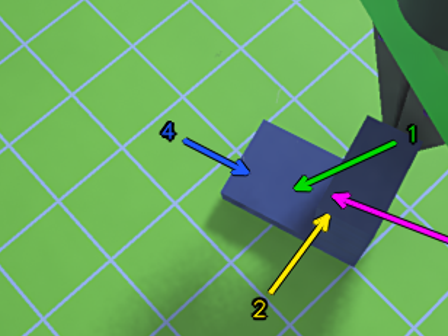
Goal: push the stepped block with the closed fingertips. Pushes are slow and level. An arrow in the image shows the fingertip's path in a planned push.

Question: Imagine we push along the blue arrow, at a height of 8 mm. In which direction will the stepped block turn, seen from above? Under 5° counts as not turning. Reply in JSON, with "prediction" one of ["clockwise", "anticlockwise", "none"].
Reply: {"prediction": "none"}
